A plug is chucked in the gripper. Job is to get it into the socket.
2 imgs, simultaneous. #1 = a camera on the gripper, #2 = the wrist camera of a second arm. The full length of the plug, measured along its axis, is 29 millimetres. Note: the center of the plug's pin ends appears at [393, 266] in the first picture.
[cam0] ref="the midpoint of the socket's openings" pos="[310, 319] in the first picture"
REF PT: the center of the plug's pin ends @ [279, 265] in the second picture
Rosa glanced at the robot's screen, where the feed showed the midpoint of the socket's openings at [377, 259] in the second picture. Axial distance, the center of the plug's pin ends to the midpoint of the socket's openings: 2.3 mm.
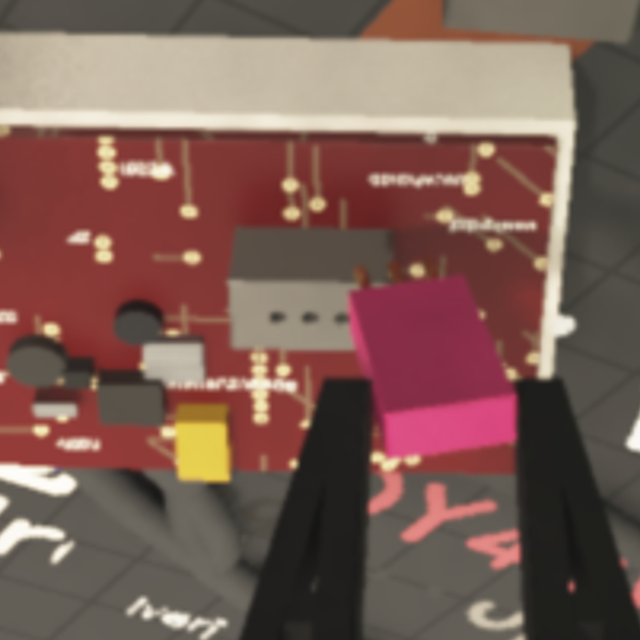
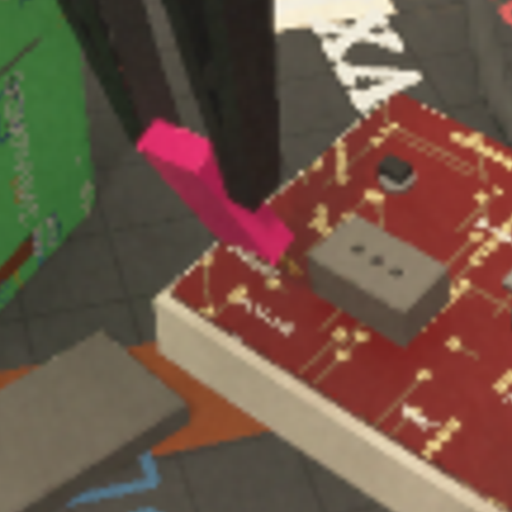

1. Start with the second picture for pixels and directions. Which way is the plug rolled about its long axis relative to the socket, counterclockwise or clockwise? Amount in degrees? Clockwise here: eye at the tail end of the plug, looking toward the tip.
counterclockwise, 2°
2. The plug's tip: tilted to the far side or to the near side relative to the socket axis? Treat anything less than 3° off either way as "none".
far side
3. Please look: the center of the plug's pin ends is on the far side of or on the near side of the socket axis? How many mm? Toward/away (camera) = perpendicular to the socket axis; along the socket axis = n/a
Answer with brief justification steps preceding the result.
The second picture: tip at [279, 265], socket at [377, 259]
The first picture: tip at [393, 266], socket at [310, 319]
Let g be the gap along the axis, d the offset away from the second picture's camera, and s the offset to the right in the second picture
s ≈ -13.6 mm
In the second picture it looks 0.3 mm out along the axis: 0.66 g + 0.75 d + 0.04 s = 0.3
In the first picture it looks 8.1 mm across the axis (right is positive): 0.76 d - 0.65 s = 8.1
Solving: g = 2.4 mm, d = -1.0 mm
Answer: near side, 1.0 mm
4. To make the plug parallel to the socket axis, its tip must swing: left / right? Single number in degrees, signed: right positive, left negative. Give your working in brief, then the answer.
Tip at [279, 265]
20 mm back along its center line: [210, 186]
If it were straight, that would be at [263, 163]
The difference has a component of 54.8 px left
At about 7.75 px/mm, that's 54.8 / 7.75 = 7.1 mm
Its tail end leans asin(7.1 / 20) = 21° that way, so its tip points right
Answer: -21
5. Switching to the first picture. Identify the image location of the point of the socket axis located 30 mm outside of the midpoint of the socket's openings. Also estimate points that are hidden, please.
[290, 571]
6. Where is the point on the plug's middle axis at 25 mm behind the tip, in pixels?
[442, 400]
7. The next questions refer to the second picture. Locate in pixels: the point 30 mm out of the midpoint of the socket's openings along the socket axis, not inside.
[364, 102]
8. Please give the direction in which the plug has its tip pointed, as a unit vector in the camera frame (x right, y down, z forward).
[0.36, 0.58, 0.73]
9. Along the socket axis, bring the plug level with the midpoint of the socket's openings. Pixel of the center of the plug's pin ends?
[280, 276]
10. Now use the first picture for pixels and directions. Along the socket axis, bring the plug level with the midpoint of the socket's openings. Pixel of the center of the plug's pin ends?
[393, 250]
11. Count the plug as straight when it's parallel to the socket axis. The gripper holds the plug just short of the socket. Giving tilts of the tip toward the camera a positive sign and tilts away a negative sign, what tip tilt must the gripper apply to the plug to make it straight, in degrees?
+19°
